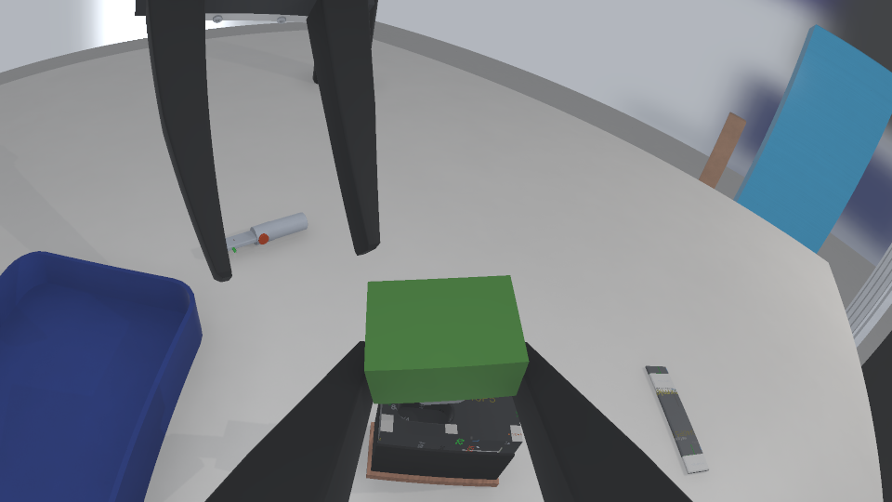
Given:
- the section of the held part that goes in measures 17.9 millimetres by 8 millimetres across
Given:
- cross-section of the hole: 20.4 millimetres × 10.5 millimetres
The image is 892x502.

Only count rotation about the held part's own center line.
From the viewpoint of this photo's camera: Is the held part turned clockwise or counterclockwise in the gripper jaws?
counterclockwise
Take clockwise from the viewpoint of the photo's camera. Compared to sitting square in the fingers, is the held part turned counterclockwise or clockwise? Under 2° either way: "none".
counterclockwise
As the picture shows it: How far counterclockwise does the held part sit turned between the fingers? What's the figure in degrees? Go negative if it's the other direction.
+4
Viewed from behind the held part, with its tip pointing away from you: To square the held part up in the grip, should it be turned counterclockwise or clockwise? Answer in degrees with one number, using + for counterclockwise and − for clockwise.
-4
